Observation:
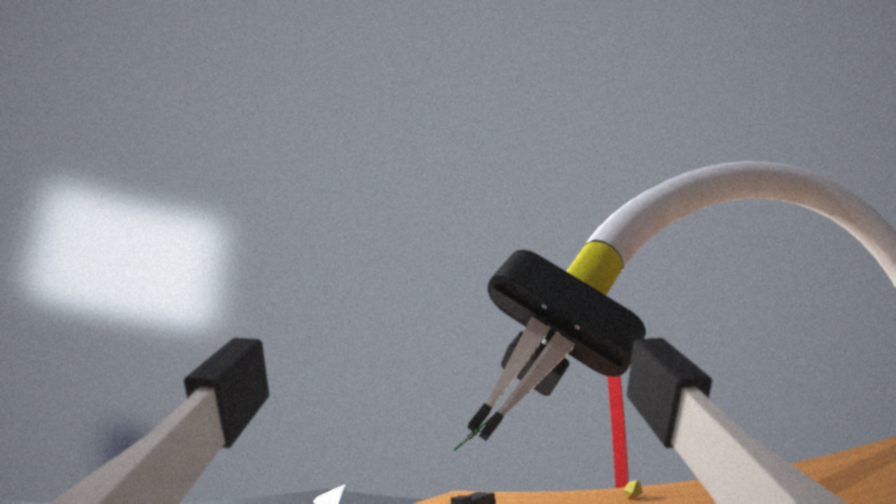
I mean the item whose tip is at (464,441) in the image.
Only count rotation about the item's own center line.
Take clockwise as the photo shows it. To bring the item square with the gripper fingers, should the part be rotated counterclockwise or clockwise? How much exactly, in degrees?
13° counterclockwise
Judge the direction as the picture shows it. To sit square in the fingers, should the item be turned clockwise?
No
